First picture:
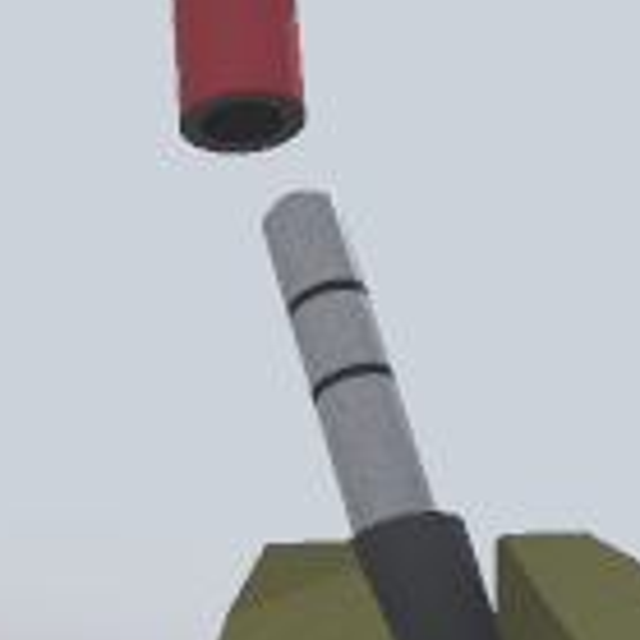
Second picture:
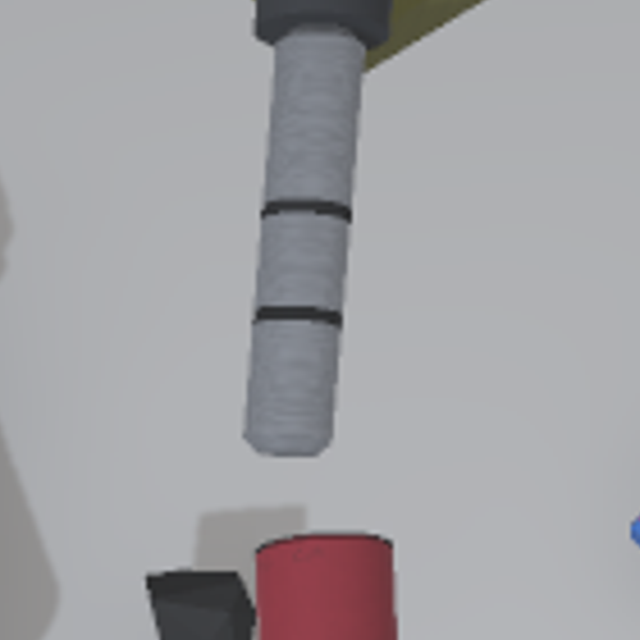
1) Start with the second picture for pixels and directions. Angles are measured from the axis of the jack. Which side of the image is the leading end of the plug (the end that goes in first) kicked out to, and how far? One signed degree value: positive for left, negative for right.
7°
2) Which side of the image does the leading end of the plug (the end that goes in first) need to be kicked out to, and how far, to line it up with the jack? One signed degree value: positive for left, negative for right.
-7°
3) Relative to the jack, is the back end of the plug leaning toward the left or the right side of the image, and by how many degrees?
Toward the right side, 7 degrees
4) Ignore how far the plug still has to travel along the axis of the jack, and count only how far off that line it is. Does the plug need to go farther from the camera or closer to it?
Farther from the camera, by 4.5 mm.
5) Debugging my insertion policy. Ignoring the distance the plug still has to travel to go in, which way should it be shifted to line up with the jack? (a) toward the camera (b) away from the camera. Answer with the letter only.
b
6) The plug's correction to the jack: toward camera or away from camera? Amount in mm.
Away from camera, 4.5 mm.
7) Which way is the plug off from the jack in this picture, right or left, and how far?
Left, 2.3 mm
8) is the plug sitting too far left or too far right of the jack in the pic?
too far left
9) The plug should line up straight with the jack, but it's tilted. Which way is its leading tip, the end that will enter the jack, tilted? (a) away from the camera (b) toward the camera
a
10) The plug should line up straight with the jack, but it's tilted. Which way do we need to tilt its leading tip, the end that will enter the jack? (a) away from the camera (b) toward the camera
b
